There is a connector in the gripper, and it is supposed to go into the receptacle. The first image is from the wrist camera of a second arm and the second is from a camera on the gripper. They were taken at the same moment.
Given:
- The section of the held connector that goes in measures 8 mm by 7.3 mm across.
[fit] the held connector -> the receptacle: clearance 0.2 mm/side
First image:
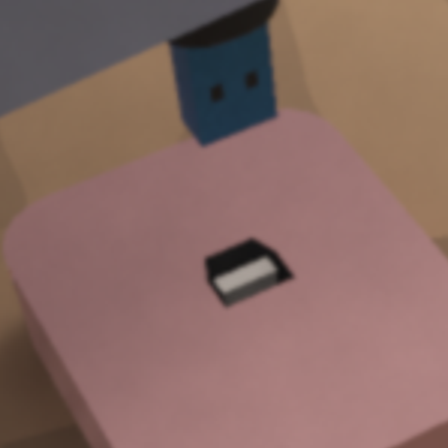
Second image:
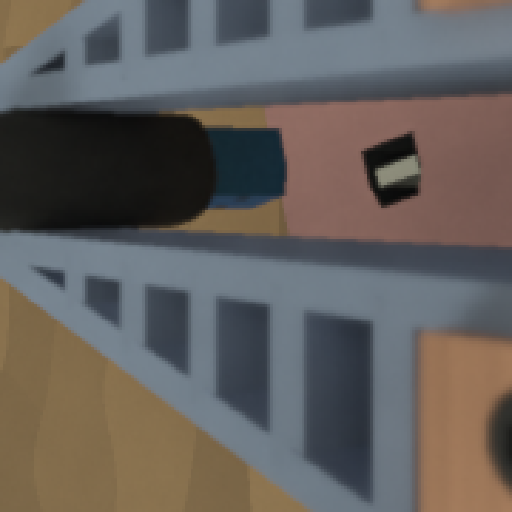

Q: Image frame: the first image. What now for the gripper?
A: It's lined up and straight, so guide it straight in.
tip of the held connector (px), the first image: (223, 112)
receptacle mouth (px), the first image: (244, 269)
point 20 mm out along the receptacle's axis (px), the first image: (225, 127)
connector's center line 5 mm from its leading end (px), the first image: (217, 70)
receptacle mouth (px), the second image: (393, 171)
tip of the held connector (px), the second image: (263, 170)
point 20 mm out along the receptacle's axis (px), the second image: (275, 170)
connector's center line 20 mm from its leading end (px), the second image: (120, 170)
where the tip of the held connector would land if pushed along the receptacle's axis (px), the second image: (393, 171)
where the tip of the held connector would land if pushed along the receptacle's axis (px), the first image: (244, 269)
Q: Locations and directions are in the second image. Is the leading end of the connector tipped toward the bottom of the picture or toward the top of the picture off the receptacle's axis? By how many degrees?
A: 0°
